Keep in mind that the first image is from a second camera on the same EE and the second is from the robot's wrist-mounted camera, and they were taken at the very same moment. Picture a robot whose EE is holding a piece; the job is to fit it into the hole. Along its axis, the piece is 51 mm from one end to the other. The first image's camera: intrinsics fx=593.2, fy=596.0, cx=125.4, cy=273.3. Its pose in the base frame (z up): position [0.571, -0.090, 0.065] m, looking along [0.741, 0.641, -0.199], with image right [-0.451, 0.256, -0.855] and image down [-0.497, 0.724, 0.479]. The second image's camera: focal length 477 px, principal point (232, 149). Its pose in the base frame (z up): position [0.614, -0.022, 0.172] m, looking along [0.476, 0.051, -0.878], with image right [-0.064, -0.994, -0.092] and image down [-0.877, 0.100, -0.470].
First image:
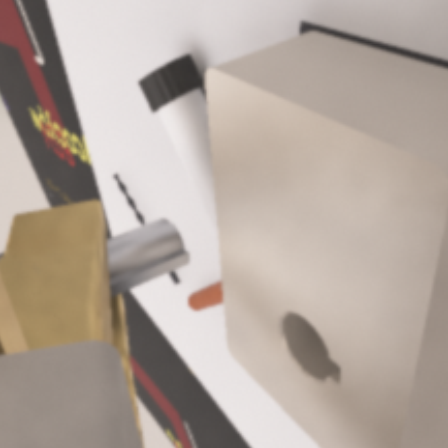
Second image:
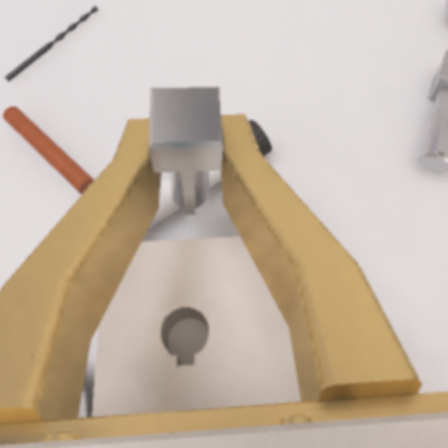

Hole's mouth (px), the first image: (304, 347)
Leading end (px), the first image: (173, 240)
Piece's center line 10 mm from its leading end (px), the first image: (138, 255)
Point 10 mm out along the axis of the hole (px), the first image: (263, 369)
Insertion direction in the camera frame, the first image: [0.88, -0.40, 0.27]
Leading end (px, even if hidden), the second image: (189, 192)
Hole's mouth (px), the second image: (184, 331)
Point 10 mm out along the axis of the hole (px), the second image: (182, 326)
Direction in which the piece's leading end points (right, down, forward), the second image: [-0.06, 0.47, 0.88]
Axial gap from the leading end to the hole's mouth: 4 mm
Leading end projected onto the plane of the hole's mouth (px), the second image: (190, 196)
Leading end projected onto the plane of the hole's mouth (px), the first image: (185, 235)

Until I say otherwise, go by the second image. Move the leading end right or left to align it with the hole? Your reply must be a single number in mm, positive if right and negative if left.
-12

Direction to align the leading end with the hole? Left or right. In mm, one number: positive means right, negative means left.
-12

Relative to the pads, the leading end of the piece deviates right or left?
Left

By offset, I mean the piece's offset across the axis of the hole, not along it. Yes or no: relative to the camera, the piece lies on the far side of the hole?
Yes

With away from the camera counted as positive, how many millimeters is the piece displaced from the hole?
43 mm

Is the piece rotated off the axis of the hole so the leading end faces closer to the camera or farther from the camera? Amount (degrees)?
0.9° farther

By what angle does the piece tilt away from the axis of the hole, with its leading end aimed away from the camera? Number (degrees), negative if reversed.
0.9

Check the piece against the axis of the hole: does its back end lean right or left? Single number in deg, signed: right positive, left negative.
2.2

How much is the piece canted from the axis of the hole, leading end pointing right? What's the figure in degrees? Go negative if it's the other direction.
-2.2
